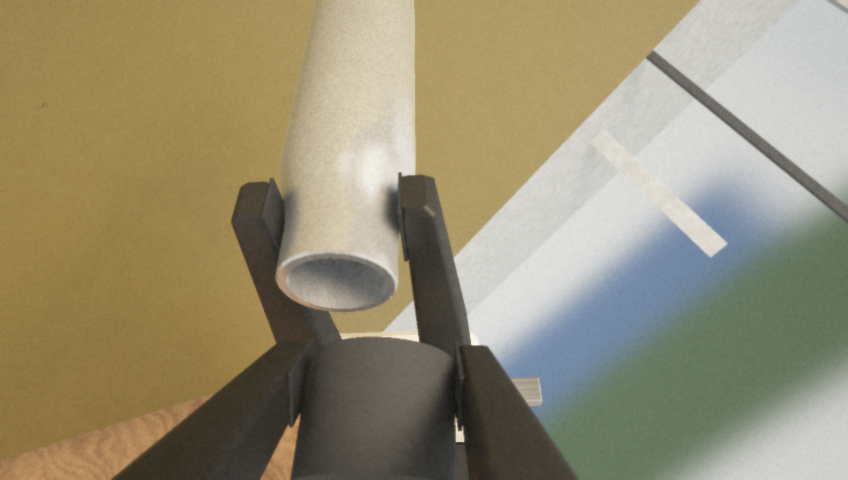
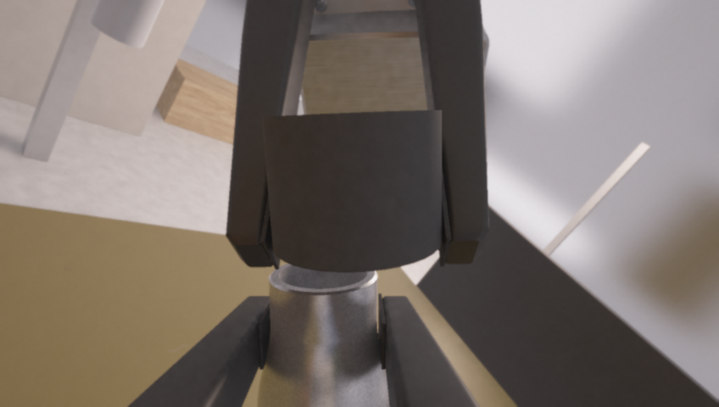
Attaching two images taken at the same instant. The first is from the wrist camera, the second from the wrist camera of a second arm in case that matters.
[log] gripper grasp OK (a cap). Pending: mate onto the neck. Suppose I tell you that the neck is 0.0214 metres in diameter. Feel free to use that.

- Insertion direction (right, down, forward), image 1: [-0.02, -0.81, 0.58]
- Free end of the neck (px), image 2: (323, 272)
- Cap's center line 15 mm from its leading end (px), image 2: (353, 151)
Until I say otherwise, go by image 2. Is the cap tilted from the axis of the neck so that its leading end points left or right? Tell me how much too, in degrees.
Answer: 2.3° right
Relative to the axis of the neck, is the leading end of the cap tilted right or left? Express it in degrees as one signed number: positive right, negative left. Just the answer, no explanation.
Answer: +2.3
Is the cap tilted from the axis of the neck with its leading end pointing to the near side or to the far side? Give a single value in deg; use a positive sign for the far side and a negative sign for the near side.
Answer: +2.1
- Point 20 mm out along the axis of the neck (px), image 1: (325, 398)
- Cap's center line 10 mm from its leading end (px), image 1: (378, 418)
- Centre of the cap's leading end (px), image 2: (357, 243)
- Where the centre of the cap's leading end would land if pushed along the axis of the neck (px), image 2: (357, 298)
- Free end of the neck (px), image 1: (337, 285)
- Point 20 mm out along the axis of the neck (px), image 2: (322, 172)
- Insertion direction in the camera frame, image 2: [0.00, 0.99, 0.16]
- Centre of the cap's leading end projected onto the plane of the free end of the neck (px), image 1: (384, 317)
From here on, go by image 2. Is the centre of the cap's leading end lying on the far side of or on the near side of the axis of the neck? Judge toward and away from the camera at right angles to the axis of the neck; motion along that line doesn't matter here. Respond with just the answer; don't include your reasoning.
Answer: Near side
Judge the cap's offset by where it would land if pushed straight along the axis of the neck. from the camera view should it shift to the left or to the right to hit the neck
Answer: to the left
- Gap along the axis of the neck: 9.6 mm
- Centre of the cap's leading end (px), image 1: (382, 363)
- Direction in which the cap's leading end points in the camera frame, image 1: [0.02, -0.84, 0.55]
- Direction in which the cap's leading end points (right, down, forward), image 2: [0.04, 0.98, 0.20]
